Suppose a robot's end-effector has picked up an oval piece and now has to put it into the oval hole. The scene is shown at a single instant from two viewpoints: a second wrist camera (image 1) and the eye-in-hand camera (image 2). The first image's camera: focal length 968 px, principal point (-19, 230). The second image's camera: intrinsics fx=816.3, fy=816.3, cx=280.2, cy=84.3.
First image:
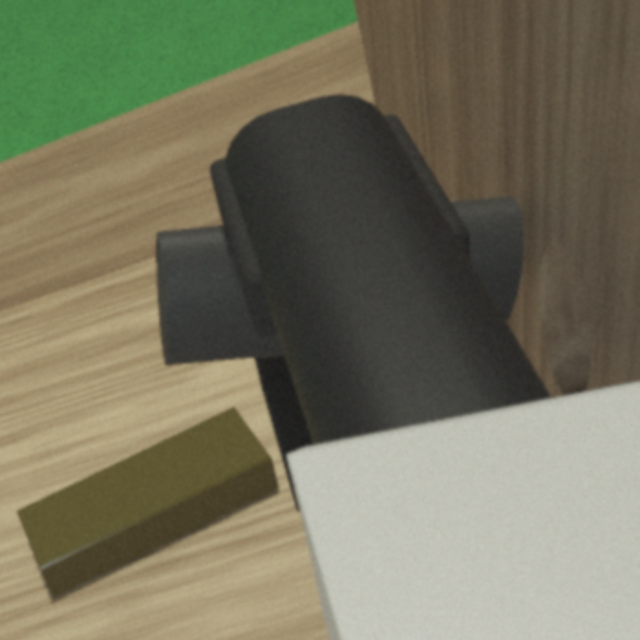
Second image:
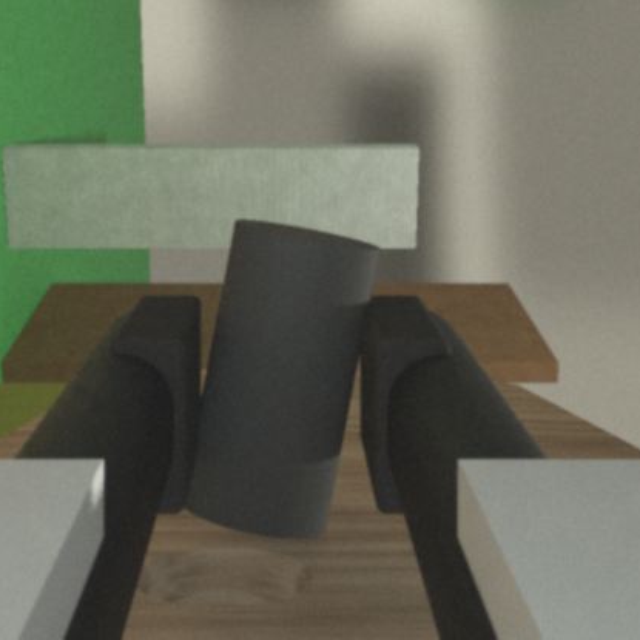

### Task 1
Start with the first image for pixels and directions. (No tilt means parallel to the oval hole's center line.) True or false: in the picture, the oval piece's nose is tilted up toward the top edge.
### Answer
False
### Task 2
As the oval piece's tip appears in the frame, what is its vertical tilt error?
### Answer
Tip tilted down
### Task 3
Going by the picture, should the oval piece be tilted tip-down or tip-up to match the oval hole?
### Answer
tip-up
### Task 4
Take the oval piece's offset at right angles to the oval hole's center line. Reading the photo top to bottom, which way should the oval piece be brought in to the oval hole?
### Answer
Toward the bottom
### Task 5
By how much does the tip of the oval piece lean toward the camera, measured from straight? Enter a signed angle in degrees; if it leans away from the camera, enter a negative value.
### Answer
-8°
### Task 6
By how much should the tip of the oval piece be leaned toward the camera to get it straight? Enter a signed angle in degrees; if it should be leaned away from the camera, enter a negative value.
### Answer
8°
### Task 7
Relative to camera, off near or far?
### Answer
Far
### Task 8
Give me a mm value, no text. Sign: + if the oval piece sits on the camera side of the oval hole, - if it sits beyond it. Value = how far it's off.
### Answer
-1.7
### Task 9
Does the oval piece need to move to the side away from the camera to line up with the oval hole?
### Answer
No
